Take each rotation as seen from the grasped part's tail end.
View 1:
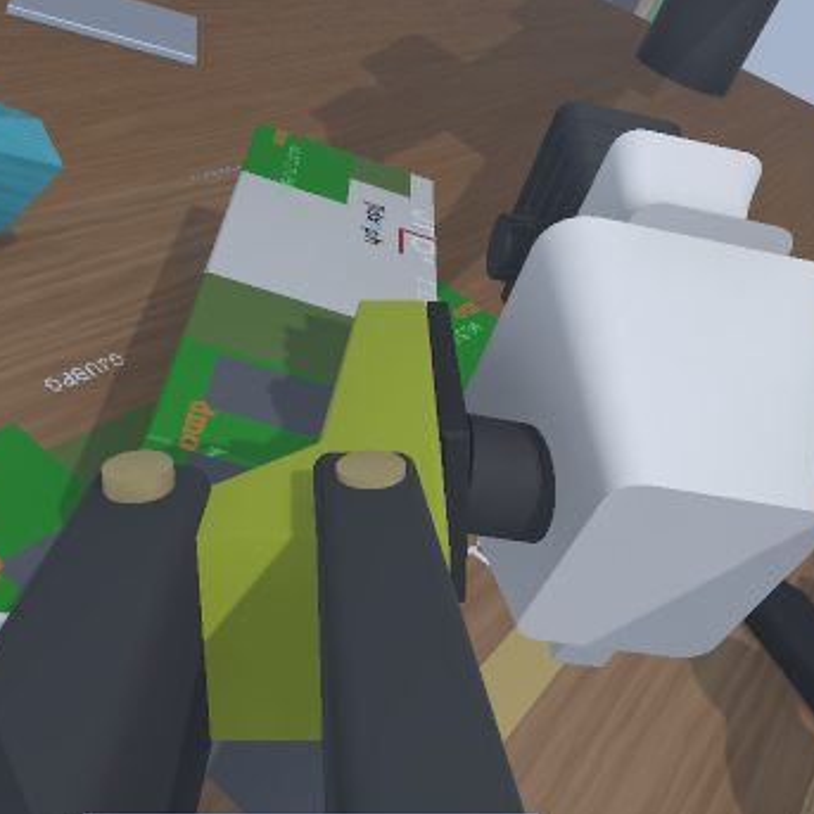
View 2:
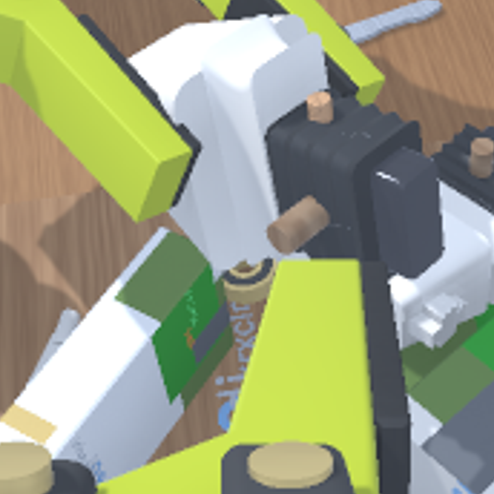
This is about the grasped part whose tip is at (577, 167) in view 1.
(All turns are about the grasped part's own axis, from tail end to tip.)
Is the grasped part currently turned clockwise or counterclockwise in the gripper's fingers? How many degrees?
14° clockwise

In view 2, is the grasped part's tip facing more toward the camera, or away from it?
Toward

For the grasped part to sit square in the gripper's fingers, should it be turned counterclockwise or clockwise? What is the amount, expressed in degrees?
14° counterclockwise
